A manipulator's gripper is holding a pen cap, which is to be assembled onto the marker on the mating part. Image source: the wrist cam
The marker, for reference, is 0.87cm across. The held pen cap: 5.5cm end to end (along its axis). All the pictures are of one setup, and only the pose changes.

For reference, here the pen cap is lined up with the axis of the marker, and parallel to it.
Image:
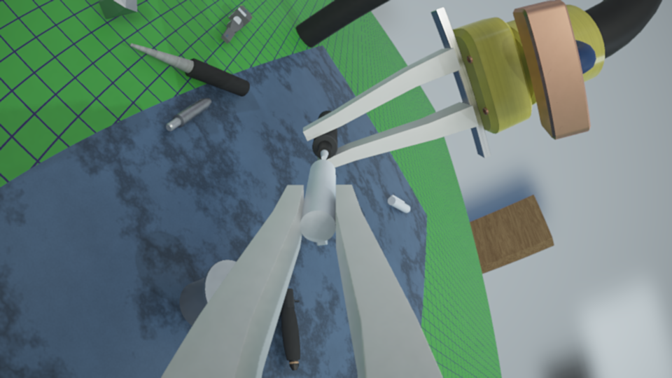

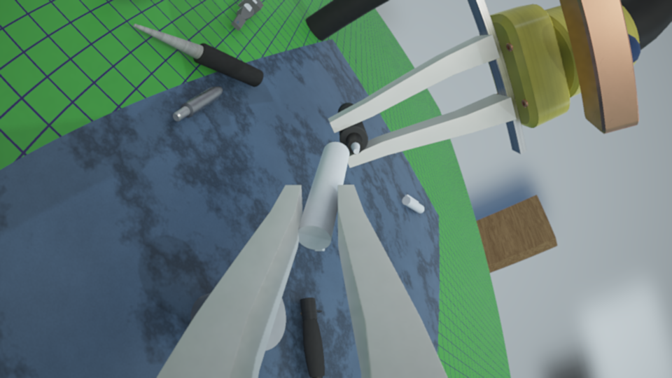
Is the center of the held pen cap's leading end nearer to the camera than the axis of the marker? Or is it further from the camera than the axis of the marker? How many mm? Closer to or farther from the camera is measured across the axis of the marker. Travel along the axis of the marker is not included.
nearer, 1.2 mm
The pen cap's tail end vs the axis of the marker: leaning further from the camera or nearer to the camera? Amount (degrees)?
further, 15°
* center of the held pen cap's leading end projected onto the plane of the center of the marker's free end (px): (336, 151)

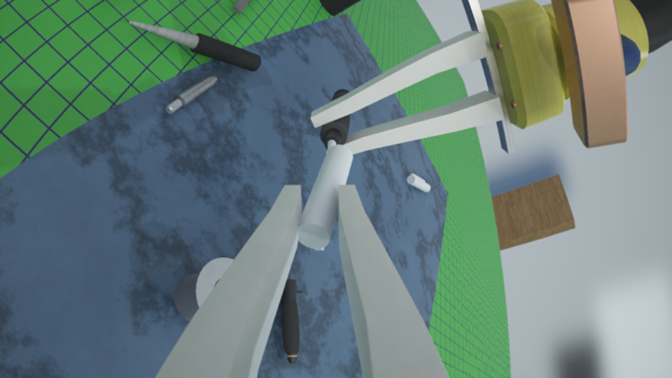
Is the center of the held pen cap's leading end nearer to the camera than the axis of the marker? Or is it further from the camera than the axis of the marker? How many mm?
nearer, 1.6 mm
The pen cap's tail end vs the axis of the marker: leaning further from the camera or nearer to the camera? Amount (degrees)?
further, 9°
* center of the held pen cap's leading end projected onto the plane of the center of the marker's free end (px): (341, 149)

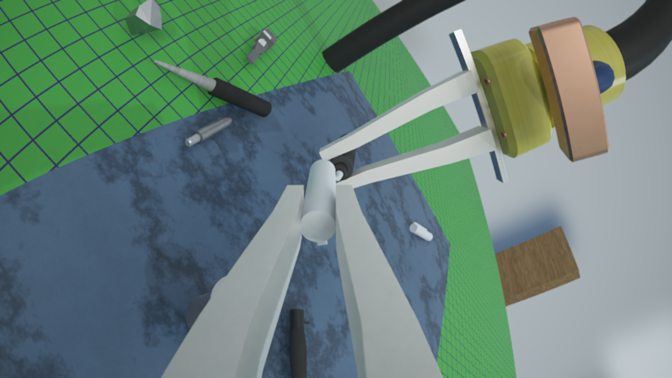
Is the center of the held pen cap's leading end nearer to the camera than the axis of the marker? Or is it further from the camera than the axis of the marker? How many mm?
nearer, 6.5 mm
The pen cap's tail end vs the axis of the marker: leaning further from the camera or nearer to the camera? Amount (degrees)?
further, 3°
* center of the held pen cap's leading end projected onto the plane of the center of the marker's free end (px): (326, 162)

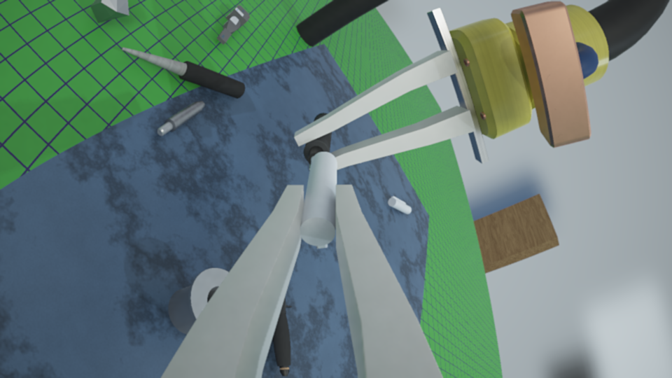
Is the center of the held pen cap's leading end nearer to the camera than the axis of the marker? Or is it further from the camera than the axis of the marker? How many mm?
nearer, 7.6 mm
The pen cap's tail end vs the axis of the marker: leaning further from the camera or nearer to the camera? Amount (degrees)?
further, 6°
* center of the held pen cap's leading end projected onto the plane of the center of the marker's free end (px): (325, 153)
